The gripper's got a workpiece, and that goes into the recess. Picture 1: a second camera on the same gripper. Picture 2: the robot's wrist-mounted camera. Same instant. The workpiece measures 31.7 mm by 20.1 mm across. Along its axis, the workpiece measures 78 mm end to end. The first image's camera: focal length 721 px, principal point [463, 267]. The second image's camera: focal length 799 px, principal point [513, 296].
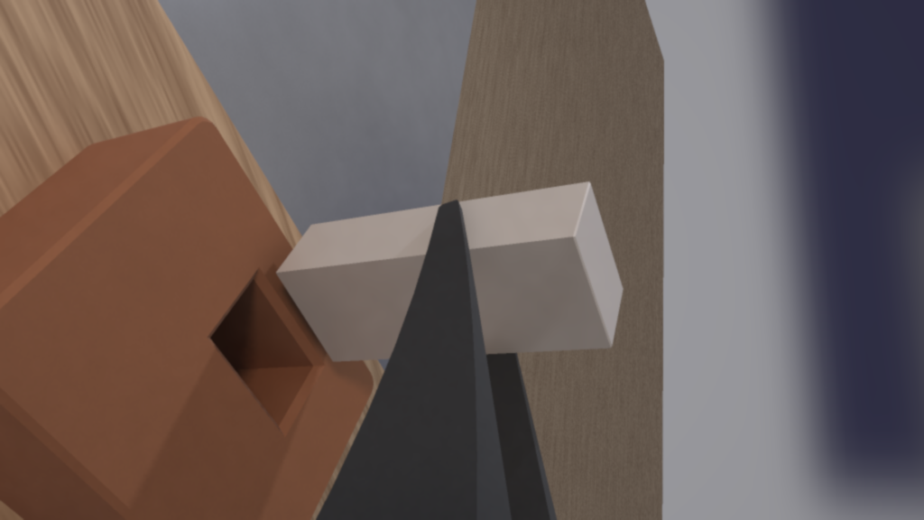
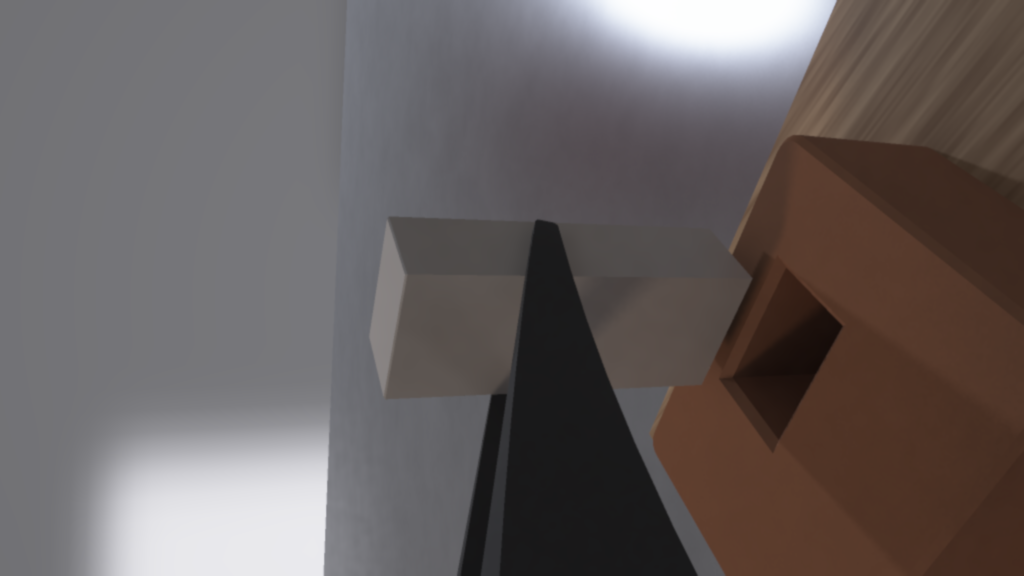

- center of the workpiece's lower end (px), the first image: [321, 293]
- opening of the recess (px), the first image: [272, 352]
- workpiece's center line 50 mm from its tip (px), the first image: [489, 276]
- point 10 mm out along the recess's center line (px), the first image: [303, 351]
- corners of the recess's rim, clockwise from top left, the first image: [259, 278], [319, 365], [284, 426], [216, 337]
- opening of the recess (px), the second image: [775, 354]
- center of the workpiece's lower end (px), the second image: [706, 307]
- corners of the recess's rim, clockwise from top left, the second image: [778, 267], [835, 326], [771, 440], [725, 377]
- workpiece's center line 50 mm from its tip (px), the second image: [511, 308]
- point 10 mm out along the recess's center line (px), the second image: [737, 355]
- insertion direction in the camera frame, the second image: [0.93, 0.00, 0.36]
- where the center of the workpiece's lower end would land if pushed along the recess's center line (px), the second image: [728, 307]
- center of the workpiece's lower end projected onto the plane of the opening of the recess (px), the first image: [302, 295]

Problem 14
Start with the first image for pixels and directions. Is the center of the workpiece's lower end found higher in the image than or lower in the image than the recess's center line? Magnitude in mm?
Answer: higher, 14.4 mm

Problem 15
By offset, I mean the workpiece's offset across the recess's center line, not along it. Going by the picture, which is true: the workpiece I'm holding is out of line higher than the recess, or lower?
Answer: higher

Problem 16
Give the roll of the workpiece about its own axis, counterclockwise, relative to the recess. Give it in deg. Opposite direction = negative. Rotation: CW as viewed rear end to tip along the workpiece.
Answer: -1

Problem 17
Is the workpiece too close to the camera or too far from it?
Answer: Too far

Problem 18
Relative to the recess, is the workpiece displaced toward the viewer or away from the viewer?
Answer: Away from the viewer

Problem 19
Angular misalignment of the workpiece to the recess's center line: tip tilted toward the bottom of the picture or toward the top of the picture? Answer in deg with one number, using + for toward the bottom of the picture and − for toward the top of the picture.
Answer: 0

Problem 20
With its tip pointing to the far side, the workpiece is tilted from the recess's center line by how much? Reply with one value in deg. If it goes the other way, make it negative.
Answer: 0
